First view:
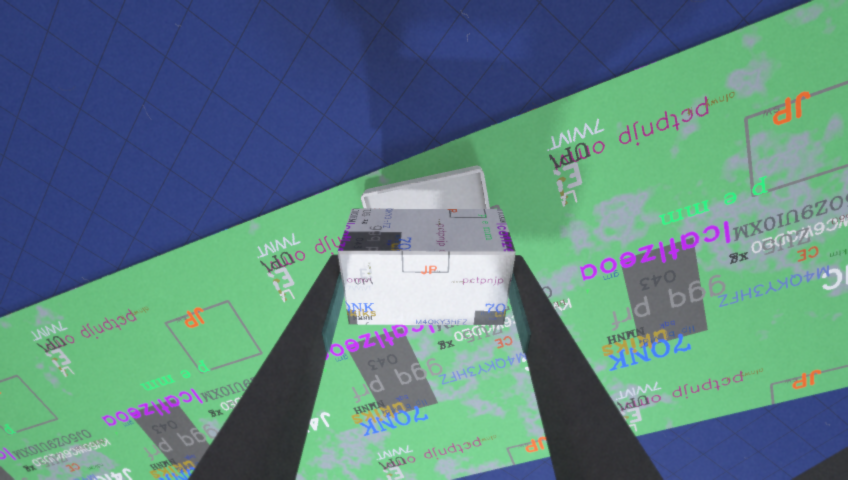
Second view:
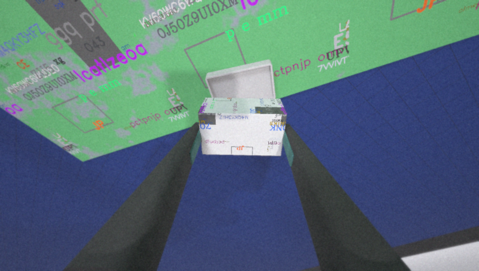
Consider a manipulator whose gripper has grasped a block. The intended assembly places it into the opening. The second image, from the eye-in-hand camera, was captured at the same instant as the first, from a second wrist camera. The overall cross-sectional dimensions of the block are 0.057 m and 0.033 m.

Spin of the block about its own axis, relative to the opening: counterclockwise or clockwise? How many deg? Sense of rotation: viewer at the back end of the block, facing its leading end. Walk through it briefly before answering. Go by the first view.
Across its leading end, its midline runs from (358, 243) to (494, 243)
Matched to the opening, that would run from (361, 255) to (494, 230)
So it's rolled about 13° clockwise
Answer: Clockwise, 13°
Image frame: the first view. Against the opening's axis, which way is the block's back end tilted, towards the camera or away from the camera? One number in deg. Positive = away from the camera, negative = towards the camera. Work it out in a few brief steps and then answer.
Leading end at (426, 243)
20 mm back along its center line: (426, 274)
If it were straight, that would be at (424, 264)
The difference has a component of 10.3 px away from the camera
At about 2.51 px/mm, that's 10.3 / 2.51 = 4.1 mm
Its back end leans asin(4.1 / 20) = 12° that way, so its leading end points towards the camera
Answer: 12
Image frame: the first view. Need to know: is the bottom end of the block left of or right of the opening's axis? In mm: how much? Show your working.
Leading end at (426, 243), opening at (428, 217)
Gap along the axis ≈ 40.5 mm
Pushed straight in, it lands at (429, 213)
Its miss has a component of 0.5 px right
Scale that way ≈ 1.99 px/mm
Offset = 0.5 / 1.99 = 0.3 mm
Answer: Right, 0.3 mm
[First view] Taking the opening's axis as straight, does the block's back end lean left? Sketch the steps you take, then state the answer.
Leading end at (426, 243)
20 mm back along its center line: (426, 274)
If it were straight, that would be at (424, 264)
The difference has a component of 2.8 px right
At about 2.78 px/mm, that's 2.8 / 2.78 = 1.0 mm
Its back end leans asin(1.0 / 20) = 3° that way, so its leading end points left
Answer: No
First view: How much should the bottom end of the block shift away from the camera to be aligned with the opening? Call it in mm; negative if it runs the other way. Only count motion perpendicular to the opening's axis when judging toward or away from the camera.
2.4
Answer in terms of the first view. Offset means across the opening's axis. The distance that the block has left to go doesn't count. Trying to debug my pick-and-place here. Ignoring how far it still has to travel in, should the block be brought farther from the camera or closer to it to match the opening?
Farther
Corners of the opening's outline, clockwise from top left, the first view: (363, 197), (480, 172), (491, 237), (381, 259)
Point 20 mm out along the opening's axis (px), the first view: (427, 231)
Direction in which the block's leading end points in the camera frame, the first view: [0.01, -0.55, 0.83]
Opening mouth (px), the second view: (241, 89)
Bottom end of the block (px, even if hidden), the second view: (242, 117)
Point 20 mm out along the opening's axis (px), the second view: (242, 100)
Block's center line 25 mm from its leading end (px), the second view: (241, 132)
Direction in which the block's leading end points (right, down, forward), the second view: [0.02, -0.52, 0.85]
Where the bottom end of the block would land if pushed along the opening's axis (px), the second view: (241, 91)
